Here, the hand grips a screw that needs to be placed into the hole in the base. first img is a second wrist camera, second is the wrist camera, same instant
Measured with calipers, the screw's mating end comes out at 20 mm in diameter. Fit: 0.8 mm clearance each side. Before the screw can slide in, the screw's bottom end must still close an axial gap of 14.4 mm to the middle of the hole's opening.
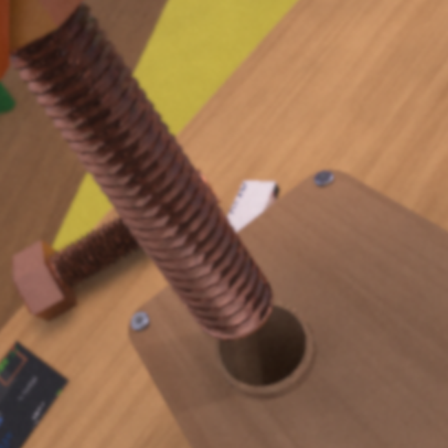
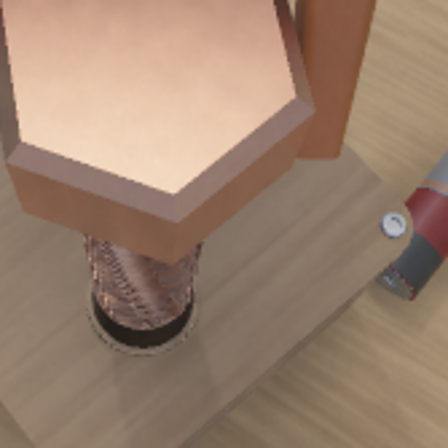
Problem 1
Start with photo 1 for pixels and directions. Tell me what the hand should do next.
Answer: It's lined up and straight, so push it straight in.
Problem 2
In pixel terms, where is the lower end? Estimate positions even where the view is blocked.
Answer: (234, 304)
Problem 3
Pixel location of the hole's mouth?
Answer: (261, 343)
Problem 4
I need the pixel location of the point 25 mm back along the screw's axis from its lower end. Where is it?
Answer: (184, 231)
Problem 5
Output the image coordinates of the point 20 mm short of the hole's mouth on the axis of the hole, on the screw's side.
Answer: (223, 288)
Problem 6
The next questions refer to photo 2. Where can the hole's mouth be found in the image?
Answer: (142, 296)
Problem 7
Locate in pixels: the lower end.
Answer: (142, 281)
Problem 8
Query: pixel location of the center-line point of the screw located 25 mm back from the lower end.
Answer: (143, 250)
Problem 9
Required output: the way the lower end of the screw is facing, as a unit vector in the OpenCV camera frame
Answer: [0.01, 0.33, 0.94]
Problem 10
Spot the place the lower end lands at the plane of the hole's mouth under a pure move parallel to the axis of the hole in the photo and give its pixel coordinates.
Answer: (142, 296)
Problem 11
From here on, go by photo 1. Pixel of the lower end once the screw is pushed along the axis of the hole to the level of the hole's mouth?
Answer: (261, 343)
